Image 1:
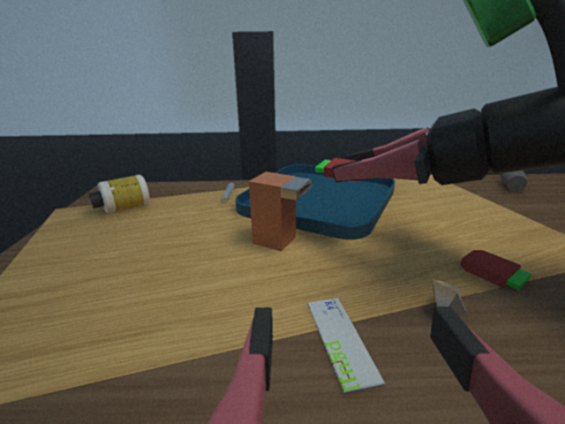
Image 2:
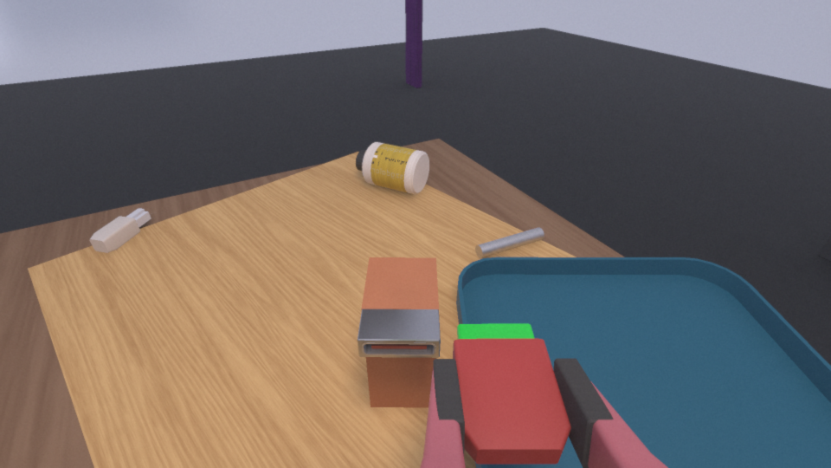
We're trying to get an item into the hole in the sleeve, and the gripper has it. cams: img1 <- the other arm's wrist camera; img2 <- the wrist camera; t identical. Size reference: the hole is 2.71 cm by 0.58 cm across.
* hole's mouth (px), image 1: [304, 189]
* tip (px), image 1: [320, 165]
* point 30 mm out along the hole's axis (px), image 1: [335, 194]
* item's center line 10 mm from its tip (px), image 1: [329, 167]
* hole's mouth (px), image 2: [398, 349]
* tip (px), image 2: [493, 328]
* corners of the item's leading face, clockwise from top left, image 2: [457, 323], [531, 323], [529, 333], [456, 333]
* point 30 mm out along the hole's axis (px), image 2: [395, 421]
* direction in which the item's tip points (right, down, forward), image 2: [0.01, -0.57, 0.82]
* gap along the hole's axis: 1.4 mm
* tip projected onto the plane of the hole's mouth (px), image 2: [493, 325]
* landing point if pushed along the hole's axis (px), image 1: [319, 165]

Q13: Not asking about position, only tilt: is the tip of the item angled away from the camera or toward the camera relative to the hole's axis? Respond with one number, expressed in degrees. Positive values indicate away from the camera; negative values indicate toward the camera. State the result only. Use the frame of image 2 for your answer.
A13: 0

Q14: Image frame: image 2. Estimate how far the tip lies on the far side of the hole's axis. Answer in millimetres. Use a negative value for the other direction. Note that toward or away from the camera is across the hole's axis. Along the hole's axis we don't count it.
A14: -10.1

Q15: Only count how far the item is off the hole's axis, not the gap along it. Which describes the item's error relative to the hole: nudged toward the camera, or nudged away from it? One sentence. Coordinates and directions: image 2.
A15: It's nudged toward the camera.

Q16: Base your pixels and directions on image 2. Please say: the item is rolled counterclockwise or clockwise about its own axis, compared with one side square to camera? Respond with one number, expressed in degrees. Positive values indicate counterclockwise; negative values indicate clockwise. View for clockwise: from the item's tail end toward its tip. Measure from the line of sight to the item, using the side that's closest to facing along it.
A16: -13
